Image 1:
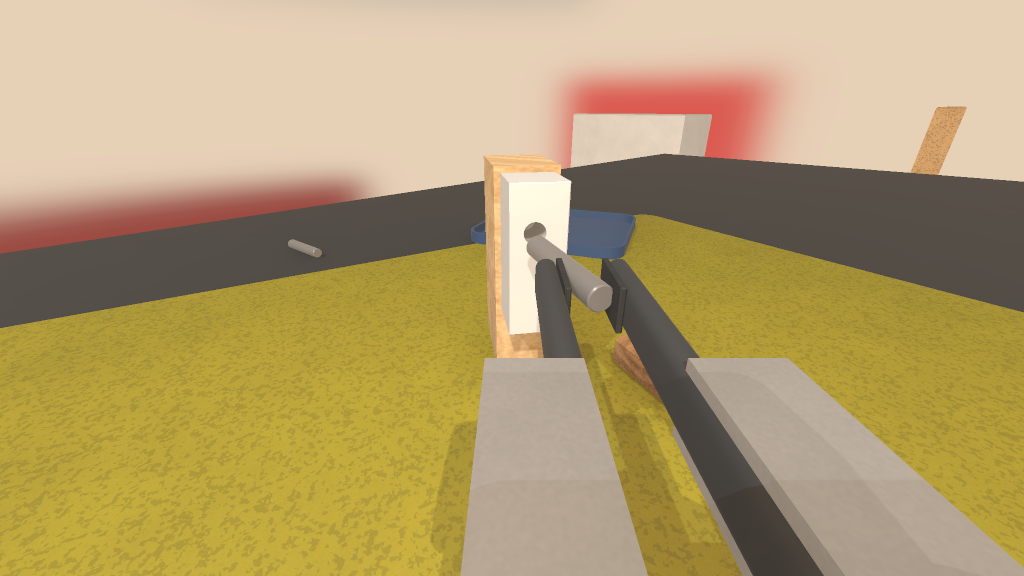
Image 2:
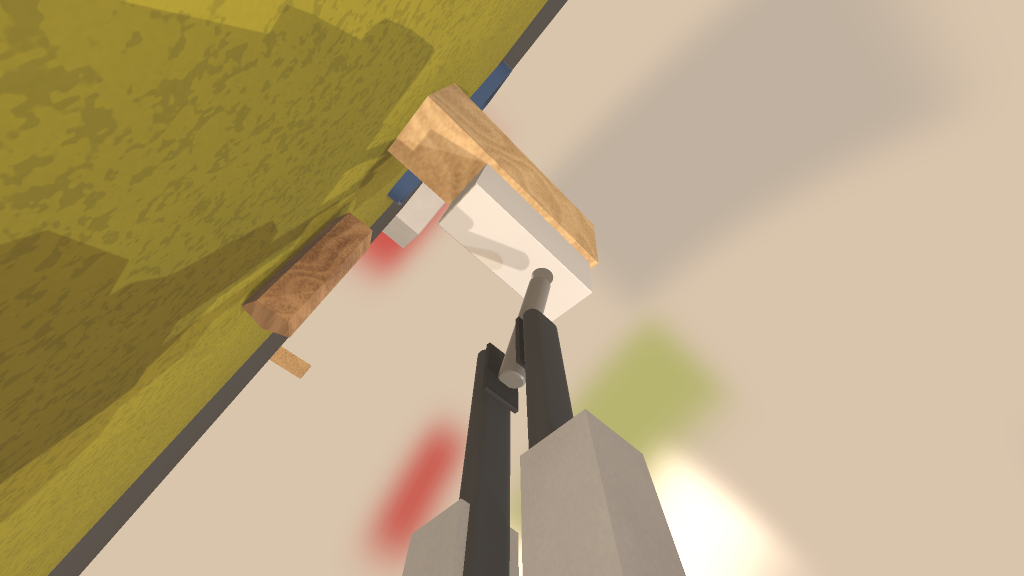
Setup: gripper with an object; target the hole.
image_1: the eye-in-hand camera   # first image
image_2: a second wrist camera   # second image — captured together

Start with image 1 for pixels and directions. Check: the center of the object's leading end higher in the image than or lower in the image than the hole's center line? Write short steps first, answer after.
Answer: Tip at [536, 246], hole at [535, 233]
Gap along the axis ≈ 8.8 mm
Pushed straight in, it lands at [531, 238]
Its miss has a component of 4.9 px toward the bottom of the picture
Scale that way ≈ 2.63 px/mm
Offset = 4.9 / 2.63 = 1.9 mm
Answer: Lower
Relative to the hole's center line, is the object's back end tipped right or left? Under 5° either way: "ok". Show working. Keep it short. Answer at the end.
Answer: Tip at [536, 246]
30 mm back along its center line: [576, 278]
If it were straight, that would be at [559, 279]
The difference has a component of 17.5 px right
At about 3.44 px/mm, that's 17.5 / 3.44 = 5.1 mm
Its back end leans asin(5.1 / 30) = 10° that way, so its tip points left
Answer: Right
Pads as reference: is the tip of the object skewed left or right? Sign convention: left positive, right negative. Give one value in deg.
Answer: 19
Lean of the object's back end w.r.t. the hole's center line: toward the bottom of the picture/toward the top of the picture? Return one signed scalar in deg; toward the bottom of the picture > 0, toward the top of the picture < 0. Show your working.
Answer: Tip at [536, 246]
30 mm back along its center line: [576, 278]
If it were straight, that would be at [559, 279]
The difference has a component of 0.9 px toward the bottom of the picture
At about 3.28 px/mm, that's 0.9 / 3.28 = 0.3 mm
Its back end leans asin(0.3 / 30) = 1° that way, so its tip points toward the top of the picture
Answer: 1
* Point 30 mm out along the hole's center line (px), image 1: [556, 261]
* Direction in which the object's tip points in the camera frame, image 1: [-0.32, -0.40, 0.86]
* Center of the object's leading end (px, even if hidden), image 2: [539, 284]
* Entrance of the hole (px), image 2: [542, 277]
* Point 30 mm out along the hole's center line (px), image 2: [537, 325]
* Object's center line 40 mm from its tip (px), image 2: [514, 369]
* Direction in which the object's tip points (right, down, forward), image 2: [0.24, -0.62, 0.74]
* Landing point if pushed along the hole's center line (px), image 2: [541, 272]
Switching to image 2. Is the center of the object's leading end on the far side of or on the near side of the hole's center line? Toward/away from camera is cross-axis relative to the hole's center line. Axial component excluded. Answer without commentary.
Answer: Near side
